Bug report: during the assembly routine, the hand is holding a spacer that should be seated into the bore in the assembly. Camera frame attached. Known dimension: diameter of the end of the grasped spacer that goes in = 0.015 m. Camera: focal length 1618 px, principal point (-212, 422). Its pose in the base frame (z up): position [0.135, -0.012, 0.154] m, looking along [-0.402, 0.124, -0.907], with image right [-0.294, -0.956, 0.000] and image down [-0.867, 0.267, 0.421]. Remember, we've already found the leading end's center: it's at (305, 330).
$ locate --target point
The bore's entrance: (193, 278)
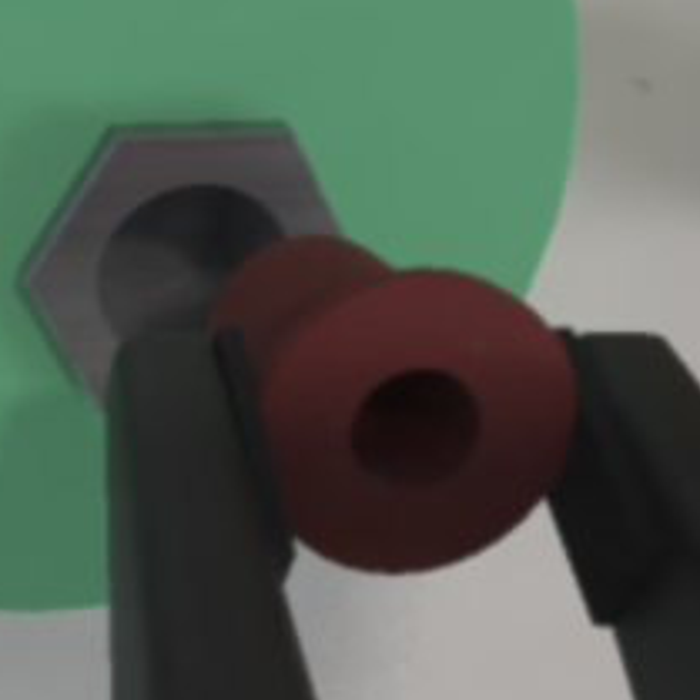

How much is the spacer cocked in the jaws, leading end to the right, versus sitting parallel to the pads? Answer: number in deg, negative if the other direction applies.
-1

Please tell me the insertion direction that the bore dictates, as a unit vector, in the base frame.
[0.00, 0.00, -1.00]

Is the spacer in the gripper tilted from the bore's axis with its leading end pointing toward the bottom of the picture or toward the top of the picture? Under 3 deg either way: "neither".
down

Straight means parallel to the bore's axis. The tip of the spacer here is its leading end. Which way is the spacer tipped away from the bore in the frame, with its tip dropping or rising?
dropping

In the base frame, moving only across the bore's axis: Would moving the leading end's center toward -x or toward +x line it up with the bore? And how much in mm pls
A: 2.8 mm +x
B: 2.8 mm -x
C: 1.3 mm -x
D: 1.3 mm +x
D

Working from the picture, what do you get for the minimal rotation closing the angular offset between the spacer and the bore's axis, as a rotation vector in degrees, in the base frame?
[-2, -4, 0]

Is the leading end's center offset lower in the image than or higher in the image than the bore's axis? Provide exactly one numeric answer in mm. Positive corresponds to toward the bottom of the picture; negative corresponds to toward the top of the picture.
-0.3

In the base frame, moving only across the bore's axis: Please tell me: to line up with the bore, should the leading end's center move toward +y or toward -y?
+y

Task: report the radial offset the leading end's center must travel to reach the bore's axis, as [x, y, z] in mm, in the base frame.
[1.3, 5.4, 0.0]

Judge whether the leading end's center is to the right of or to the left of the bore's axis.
right
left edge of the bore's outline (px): (96, 278)
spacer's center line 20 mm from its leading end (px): (404, 420)
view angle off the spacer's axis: 25 deg
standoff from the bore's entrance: 12.7 mm
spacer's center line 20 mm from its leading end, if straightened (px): (395, 445)
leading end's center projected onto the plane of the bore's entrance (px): (261, 274)
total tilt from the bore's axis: 5 deg
